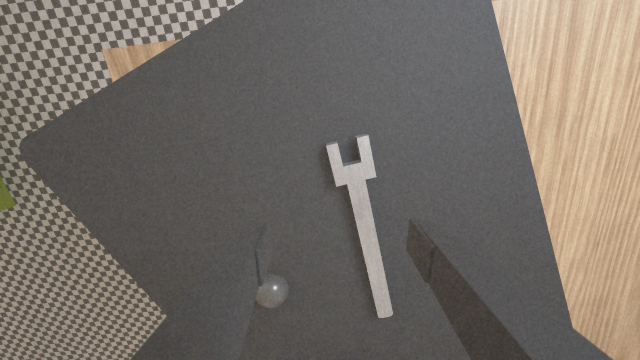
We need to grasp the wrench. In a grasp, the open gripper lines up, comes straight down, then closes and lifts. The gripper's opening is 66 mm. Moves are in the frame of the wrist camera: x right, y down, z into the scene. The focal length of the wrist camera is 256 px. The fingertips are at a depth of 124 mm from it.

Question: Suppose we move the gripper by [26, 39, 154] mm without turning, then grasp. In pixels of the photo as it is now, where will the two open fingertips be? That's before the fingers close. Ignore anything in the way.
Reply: [322, 241] and [383, 239]

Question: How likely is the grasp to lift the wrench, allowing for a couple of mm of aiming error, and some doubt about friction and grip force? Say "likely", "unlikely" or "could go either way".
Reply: likely
